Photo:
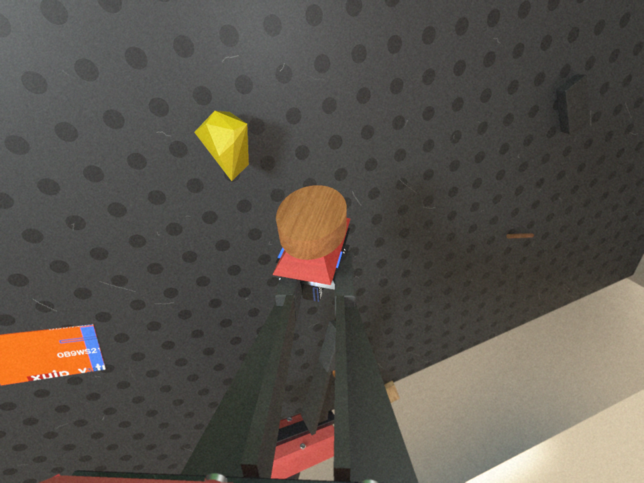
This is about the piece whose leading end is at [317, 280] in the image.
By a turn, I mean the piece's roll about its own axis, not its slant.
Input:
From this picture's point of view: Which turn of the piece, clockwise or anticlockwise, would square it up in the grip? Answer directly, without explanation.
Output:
anticlockwise
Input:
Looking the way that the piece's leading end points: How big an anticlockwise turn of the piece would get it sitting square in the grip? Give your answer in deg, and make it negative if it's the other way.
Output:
12
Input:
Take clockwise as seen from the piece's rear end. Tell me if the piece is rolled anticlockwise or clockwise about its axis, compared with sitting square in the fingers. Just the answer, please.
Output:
clockwise
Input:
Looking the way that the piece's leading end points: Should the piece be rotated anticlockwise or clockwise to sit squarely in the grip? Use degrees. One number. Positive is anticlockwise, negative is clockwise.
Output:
12
